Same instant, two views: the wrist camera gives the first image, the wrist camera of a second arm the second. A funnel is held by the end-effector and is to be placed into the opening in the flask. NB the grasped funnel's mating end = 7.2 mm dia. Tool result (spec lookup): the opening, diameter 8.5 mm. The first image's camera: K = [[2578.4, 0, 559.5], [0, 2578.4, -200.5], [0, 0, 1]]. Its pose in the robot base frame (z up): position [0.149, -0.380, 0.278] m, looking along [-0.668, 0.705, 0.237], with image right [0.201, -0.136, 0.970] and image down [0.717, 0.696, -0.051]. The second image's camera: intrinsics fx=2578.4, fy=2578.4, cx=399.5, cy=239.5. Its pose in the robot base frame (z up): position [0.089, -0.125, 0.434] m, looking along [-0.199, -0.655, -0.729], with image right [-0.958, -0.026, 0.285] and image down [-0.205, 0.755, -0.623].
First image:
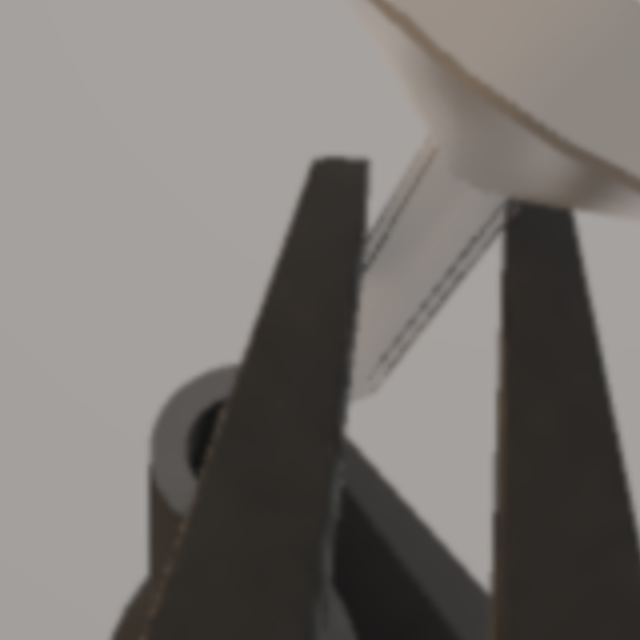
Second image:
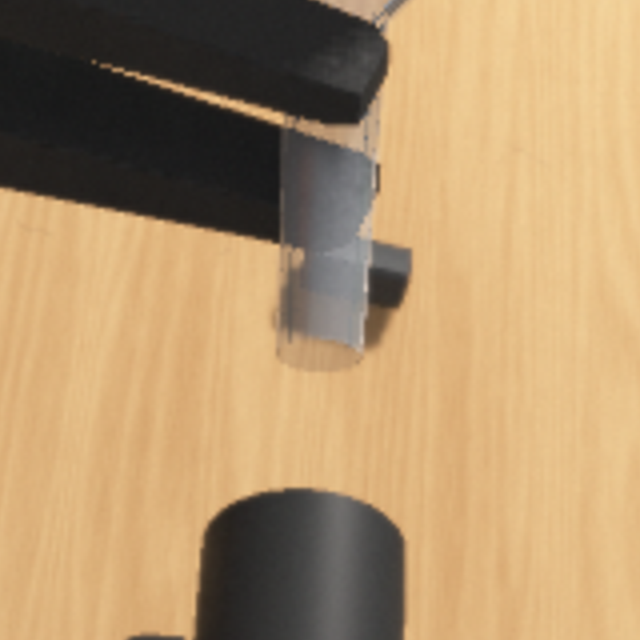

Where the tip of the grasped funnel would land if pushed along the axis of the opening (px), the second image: (311, 495)
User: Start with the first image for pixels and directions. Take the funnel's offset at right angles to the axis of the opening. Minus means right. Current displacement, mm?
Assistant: -5.9 mm
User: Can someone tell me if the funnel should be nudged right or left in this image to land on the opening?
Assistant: It should be nudged left.
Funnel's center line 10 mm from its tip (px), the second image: (326, 221)
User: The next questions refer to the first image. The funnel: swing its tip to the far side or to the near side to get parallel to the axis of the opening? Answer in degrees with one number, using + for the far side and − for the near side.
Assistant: -0.3
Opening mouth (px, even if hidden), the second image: (304, 549)
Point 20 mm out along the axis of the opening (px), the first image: (258, 285)
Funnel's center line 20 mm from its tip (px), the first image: (454, 199)
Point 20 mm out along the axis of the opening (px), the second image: (317, 315)
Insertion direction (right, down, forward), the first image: [-0.12, 0.69, 0.71]
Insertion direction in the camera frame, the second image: [-0.02, 0.75, -0.67]
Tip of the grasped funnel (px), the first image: (343, 362)
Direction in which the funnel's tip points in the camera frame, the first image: [-0.39, 0.64, 0.66]
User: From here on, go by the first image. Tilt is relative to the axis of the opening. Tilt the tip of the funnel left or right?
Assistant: Right
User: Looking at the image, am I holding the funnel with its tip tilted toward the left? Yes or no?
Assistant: Yes
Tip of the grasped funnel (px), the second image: (318, 355)
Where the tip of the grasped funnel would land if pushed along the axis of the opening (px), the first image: (333, 451)
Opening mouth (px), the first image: (247, 447)
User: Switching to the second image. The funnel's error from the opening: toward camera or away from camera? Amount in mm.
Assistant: Toward camera, 5.9 mm.
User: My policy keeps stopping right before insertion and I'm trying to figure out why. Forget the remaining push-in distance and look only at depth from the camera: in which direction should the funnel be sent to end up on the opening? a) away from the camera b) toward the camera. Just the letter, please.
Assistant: a
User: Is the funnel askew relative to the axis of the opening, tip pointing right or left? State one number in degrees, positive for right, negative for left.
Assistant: 0.0
